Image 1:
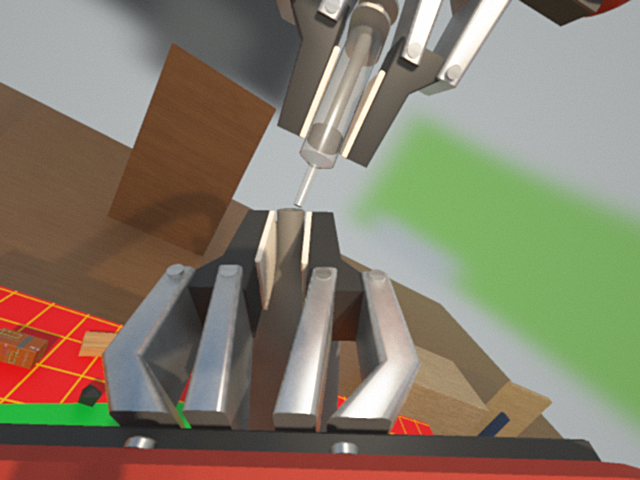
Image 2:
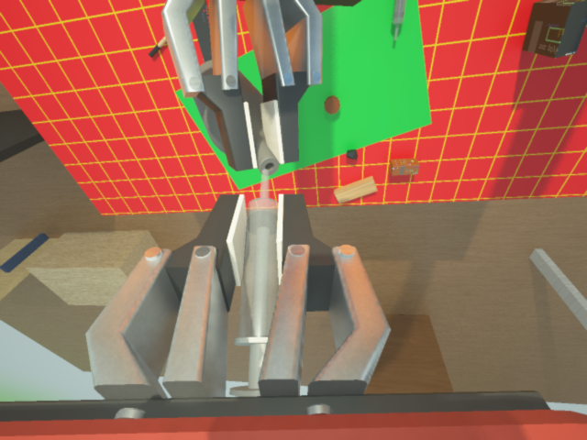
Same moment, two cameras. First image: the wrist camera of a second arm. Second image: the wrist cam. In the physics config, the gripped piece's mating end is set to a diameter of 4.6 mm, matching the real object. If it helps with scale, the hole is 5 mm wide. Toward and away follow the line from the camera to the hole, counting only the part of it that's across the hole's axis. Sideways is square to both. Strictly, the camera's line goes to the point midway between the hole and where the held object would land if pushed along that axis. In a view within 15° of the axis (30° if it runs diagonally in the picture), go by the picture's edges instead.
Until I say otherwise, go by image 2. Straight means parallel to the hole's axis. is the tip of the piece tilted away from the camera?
no
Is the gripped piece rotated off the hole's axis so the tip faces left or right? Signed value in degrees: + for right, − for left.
27
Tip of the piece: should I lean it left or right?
Left.
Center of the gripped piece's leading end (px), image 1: [297, 205]
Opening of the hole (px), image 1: [290, 209]
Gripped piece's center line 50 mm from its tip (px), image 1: [342, 96]
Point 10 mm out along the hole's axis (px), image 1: [290, 184]
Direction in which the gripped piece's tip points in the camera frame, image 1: [-0.36, 0.93, -0.10]
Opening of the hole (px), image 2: [269, 167]
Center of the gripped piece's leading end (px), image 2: [265, 171]
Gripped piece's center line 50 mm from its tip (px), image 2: [261, 266]
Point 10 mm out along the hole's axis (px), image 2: [276, 177]
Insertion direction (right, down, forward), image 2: [-0.40, -0.65, 0.65]
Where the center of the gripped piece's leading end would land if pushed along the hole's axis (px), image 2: [264, 169]
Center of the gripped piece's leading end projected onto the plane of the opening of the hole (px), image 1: [297, 209]
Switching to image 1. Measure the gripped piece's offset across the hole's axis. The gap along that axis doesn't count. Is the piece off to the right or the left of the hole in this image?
The right
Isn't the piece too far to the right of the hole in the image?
Yes
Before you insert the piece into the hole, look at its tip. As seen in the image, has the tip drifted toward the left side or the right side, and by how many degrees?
The left side, 22 degrees
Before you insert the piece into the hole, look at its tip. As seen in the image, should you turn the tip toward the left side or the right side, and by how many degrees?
The right side, 22 degrees
